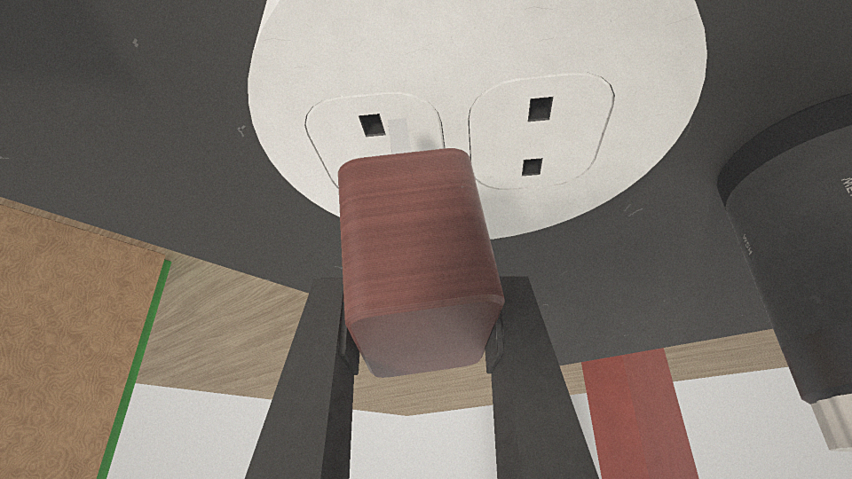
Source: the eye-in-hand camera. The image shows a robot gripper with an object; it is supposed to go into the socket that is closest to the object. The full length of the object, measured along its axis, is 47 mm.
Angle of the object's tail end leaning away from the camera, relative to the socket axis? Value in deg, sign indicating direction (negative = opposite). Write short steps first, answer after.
Tip at [400, 159]
30 mm back along its center line: [415, 269]
If it were straight, that would be at [397, 271]
The difference has a component of 1.7 px towards the camera
At about 1.98 px/mm, that's 1.7 / 1.98 = 0.9 mm
Its tail end leans asin(0.9 / 30) = 2° that way, so its tip points away from the camera
Answer: -2
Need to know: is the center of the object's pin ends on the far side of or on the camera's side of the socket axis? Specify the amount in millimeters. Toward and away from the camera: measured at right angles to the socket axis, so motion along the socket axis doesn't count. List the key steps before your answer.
Tip at [400, 159], socket at [381, 154]
Gap along the axis ≈ 7.5 mm
Pushed straight in, it lands at [401, 136]
Its miss has a component of 19.1 px towards the camera
Scale that way ≈ 2.56 px/mm
Offset = 19.1 / 2.56 = 7.5 mm
Answer: 7.5 mm to the camera's side
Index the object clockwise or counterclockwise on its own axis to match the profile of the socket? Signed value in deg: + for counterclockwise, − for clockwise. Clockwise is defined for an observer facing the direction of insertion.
+7
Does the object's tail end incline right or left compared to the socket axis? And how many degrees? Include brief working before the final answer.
Tip at [400, 159]
30 mm back along its center line: [415, 269]
If it were straight, that would be at [397, 271]
The difference has a component of 18.1 px right
At about 4.72 px/mm, that's 18.1 / 4.72 = 3.8 mm
Its tail end leans asin(3.8 / 30) = 7° that way, so its tip points left
Answer: 7° right
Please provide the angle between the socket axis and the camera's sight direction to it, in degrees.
50
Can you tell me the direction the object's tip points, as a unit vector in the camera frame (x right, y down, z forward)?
[-0.14, -0.86, 0.49]
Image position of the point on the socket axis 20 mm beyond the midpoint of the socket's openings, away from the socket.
[378, 218]
